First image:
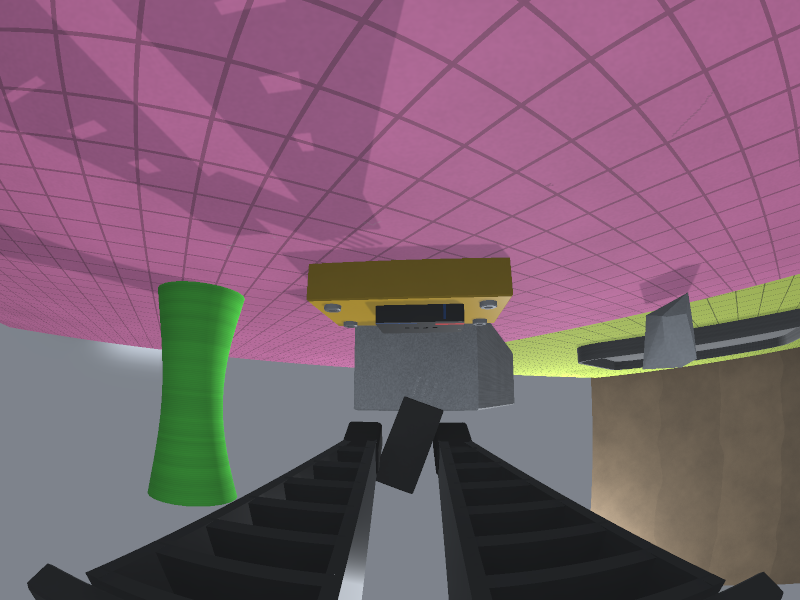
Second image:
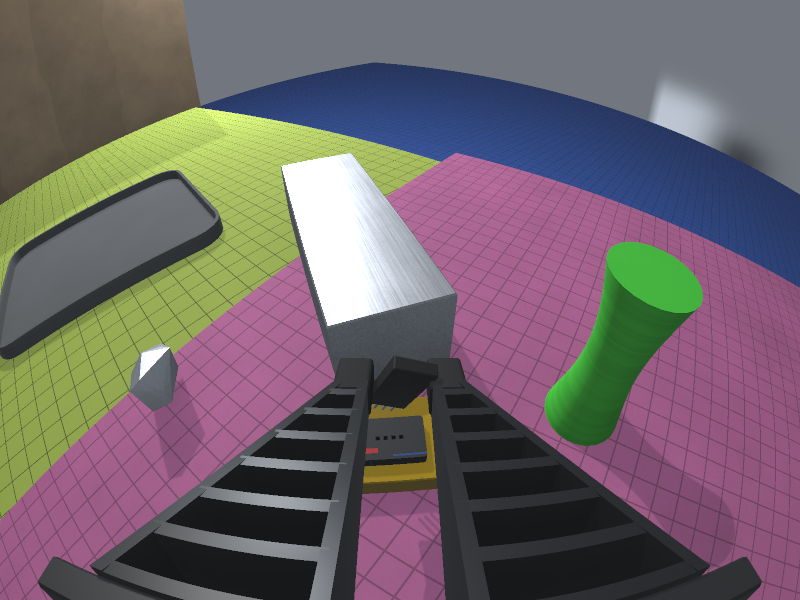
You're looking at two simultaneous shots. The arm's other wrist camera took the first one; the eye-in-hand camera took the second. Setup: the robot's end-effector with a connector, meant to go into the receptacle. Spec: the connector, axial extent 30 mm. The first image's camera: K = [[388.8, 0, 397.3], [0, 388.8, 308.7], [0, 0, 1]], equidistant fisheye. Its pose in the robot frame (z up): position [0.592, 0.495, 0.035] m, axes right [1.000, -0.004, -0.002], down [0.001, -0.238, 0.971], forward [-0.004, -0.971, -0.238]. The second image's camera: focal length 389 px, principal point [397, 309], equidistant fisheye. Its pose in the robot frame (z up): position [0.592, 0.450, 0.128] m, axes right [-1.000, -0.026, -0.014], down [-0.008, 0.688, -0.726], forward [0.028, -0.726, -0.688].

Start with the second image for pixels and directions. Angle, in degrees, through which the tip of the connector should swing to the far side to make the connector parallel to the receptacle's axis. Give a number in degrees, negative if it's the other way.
-14
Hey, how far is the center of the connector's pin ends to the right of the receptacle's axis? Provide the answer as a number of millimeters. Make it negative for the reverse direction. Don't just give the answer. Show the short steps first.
Tip at [378, 408], receptacle at [389, 437]
Gap along the axis ≈ 14.5 mm
Pushed straight in, it lands at [380, 431]
Its miss has a component of 8.4 px left
Scale that way ≈ 3.08 px/mm
Offset = 8.4 / 3.08 = 2.7 mm
So: -2.7
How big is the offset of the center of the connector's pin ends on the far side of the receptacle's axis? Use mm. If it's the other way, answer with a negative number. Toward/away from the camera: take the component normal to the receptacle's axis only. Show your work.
The second image: tip at [378, 408], receptacle at [389, 437]
The first image: tip at [431, 381], receptacle at [420, 327]
Let g be the gap along the axis, d the offset away from the second image's camera, and s the offset to the right in the second image
s ≈ -2.7 mm
In the second image it looks 9.1 mm out along the axis: 0.46 g + 0.89 d + 0.02 s = 9.1
In the first image it looks 14.8 mm out along the axis: 0.98 g + 0.19 d + 0.01 s = 14.8
Solving: g = 14.6 mm, d = 2.7 mm
So: 2.7
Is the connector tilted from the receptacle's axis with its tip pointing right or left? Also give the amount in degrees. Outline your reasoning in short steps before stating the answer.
Tip at [378, 408]
30 mm back along its center line: [416, 366]
If it were straight, that would be at [371, 340]
The difference has a component of 42.1 px right
At about 4.26 px/mm, that's 42.1 / 4.26 = 9.9 mm
Its rear end leans asin(9.9 / 30) = 19° that way, so its tip points left
So: left, 19°
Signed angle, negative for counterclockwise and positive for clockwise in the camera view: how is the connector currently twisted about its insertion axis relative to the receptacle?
4°
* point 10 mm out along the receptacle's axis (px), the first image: [421, 364]
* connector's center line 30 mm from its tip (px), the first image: [392, 485]
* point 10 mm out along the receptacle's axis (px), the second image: [388, 422]
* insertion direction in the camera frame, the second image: [0.01, 0.73, 0.69]
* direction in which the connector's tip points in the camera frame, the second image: [-0.34, 0.53, 0.78]
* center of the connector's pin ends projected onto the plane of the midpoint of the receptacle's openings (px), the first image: [431, 329]
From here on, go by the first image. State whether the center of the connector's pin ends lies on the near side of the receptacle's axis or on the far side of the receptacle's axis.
far side
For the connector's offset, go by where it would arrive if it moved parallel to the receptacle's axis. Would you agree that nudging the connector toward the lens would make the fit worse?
No
